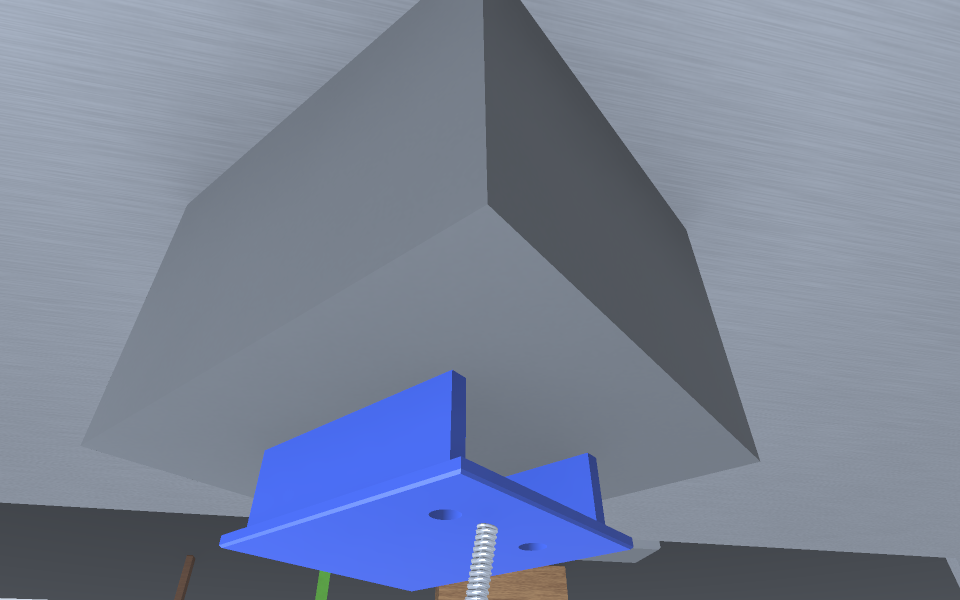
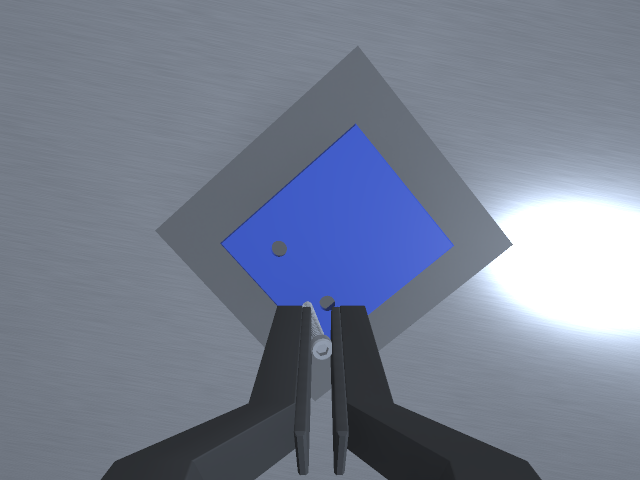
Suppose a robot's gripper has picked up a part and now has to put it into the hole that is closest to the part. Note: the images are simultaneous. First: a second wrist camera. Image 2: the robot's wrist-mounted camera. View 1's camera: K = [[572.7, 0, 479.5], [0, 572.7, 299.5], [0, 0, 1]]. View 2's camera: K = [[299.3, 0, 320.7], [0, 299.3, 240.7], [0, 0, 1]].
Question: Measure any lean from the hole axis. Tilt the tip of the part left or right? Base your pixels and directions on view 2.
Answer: Right
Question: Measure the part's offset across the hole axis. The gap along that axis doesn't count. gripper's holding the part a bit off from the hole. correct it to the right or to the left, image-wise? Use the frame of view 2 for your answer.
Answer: to the right
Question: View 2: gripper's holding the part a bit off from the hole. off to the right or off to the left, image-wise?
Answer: to the left
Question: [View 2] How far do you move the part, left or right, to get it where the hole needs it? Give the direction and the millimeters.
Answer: 5.7 mm right
